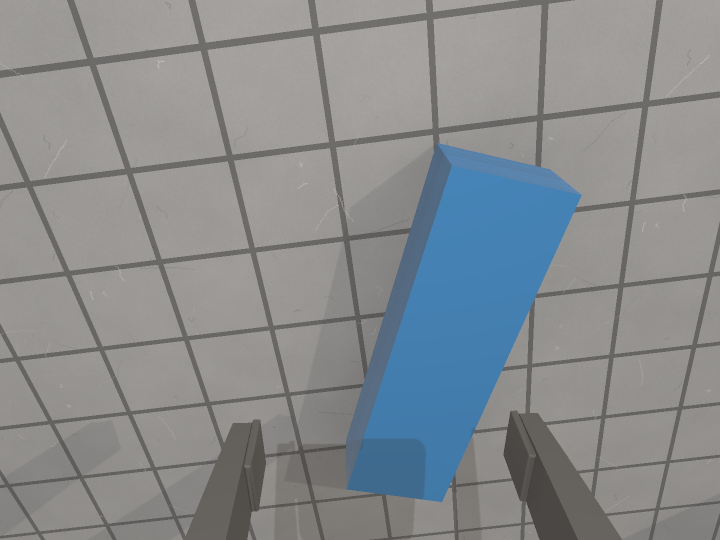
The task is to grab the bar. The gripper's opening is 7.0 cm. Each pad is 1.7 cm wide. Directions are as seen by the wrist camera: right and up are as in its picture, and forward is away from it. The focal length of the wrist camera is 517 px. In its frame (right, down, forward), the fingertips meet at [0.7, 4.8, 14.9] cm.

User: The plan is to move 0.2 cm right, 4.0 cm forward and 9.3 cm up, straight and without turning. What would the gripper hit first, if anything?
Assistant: The bar

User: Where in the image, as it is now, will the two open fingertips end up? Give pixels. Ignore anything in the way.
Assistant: [288, 148] and [480, 144]

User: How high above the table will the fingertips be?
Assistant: -1.1 cm
